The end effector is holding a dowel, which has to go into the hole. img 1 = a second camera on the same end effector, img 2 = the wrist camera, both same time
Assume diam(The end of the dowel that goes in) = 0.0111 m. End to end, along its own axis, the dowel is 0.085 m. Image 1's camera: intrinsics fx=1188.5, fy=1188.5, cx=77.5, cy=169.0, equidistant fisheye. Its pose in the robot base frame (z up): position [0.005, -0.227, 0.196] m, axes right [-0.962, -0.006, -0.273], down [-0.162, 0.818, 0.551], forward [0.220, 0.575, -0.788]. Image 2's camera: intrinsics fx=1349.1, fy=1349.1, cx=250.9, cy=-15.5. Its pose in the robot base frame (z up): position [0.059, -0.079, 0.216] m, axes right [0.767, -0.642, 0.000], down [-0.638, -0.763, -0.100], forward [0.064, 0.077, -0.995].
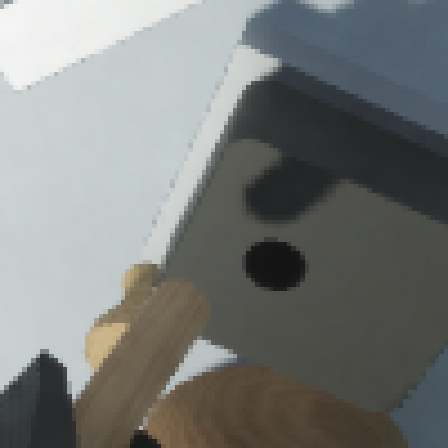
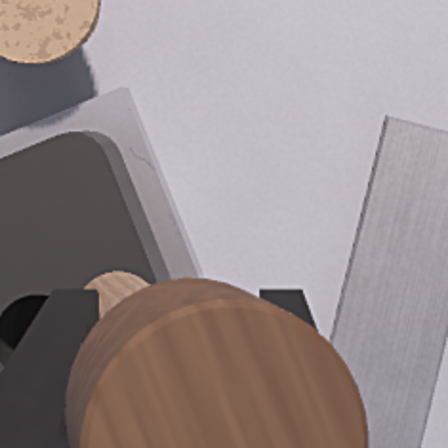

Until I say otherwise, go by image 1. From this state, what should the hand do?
Swing the dowel's rear end 10.0° right and 4.4° farther from the camera, pivoting on its leading end. Shift the dowel 14.7 mm right and 2.3 mm farther from the camera. Then guide it straight in.

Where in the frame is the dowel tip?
(181, 306)

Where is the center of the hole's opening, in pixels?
(274, 265)

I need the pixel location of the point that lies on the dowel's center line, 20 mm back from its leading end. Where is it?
(137, 369)

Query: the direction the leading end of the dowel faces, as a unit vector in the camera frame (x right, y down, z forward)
[0.42, -0.44, 0.79]

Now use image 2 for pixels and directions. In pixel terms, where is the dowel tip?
(117, 315)

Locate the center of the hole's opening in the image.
(36, 337)

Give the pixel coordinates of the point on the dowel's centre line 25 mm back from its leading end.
(137, 339)

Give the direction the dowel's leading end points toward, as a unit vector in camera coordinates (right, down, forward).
[-0.19, 0.13, 0.97]

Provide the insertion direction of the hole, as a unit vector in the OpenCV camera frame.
[0.00, 0.10, 0.99]

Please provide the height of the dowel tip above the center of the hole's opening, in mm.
20.7

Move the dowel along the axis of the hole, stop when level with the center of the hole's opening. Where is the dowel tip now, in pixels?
(131, 294)

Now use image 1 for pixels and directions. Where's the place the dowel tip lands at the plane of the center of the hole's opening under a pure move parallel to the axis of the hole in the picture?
(203, 236)

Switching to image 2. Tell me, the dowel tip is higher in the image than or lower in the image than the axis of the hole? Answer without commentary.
Higher

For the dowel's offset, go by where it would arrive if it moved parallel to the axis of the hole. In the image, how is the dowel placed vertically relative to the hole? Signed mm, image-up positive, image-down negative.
+6.1 mm
